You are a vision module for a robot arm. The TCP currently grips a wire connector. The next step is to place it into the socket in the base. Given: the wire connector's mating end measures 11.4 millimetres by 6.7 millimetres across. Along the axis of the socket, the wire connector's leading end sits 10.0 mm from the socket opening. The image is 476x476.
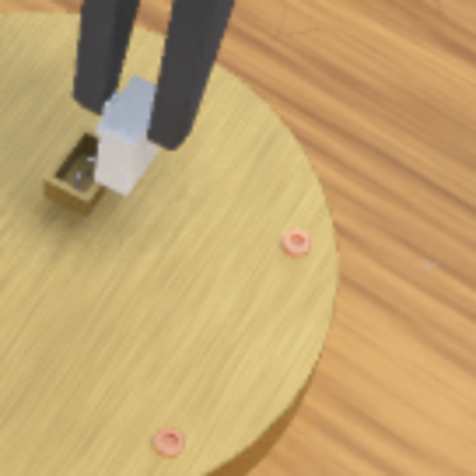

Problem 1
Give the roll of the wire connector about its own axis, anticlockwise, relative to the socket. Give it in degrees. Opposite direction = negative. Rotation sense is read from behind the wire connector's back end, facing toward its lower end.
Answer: 0
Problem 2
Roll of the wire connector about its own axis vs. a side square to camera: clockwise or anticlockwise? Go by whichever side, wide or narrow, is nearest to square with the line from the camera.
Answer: clockwise
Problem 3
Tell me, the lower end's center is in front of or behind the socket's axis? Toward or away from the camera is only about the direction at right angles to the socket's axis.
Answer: in front
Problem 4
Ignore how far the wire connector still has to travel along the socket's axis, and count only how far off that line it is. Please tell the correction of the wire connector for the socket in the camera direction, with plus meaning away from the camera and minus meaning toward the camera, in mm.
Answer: +6 mm
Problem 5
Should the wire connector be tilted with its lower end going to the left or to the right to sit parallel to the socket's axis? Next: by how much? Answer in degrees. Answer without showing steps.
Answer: 0°
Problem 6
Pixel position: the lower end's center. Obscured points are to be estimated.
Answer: (125, 165)
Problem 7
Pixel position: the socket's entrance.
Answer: (85, 162)
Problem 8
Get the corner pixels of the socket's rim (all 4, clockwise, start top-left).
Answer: (85, 132), (118, 148), (85, 194), (52, 176)
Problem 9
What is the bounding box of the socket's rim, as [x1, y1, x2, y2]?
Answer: [52, 132, 118, 194]
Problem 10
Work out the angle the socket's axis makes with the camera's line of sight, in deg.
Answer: 34
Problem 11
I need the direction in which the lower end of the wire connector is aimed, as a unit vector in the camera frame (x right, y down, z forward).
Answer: [0.00, 0.52, 0.86]
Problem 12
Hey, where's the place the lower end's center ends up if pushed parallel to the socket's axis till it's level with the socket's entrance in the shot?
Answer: (120, 197)
